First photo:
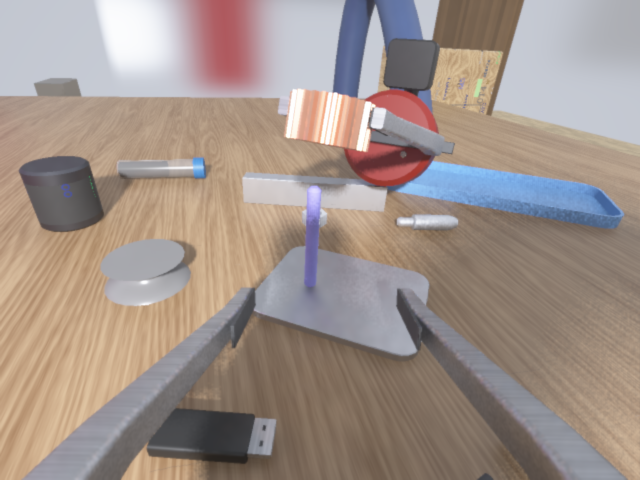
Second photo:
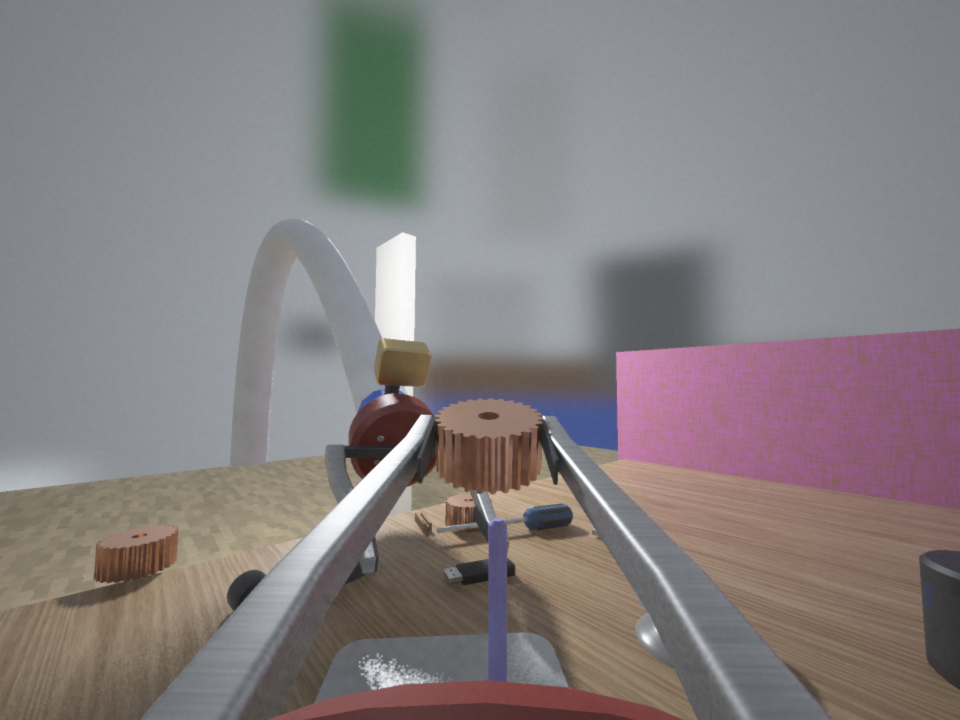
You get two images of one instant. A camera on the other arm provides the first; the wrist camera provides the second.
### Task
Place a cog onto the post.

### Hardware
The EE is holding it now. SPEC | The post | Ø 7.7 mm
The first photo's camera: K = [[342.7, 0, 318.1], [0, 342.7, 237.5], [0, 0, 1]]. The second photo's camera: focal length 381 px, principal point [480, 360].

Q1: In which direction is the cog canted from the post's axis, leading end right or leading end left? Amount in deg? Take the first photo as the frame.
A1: left, 7°

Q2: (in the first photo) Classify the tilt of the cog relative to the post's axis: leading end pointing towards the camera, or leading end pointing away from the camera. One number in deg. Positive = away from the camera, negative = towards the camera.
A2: -16

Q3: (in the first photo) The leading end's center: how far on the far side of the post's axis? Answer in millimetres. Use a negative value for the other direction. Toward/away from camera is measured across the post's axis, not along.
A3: 1.1

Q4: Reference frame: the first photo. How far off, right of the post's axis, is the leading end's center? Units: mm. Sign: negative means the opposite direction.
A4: 4.8

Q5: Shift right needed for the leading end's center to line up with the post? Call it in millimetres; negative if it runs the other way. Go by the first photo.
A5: -4.8
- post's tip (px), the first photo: [314, 187]
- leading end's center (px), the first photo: [325, 144]
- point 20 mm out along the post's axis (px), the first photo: [316, 150]
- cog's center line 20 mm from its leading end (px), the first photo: [332, 103]
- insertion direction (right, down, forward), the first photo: [-0.05, 0.87, 0.50]
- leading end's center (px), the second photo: [488, 464]
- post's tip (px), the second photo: [497, 519]
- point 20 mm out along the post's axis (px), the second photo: [497, 470]
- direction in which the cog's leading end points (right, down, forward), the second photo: [0.00, 0.97, 0.23]
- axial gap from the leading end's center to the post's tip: 23.0 mm
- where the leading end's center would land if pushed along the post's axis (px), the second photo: [488, 522]
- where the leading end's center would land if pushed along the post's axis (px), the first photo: [323, 186]
